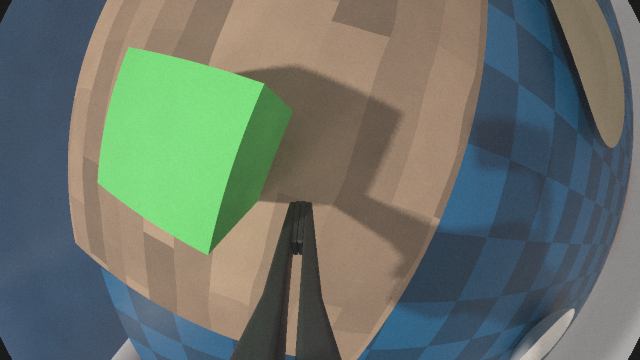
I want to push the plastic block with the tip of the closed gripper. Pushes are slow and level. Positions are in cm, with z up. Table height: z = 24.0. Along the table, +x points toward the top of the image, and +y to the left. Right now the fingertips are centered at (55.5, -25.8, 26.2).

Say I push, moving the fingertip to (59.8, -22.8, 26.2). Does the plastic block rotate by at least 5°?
Yes
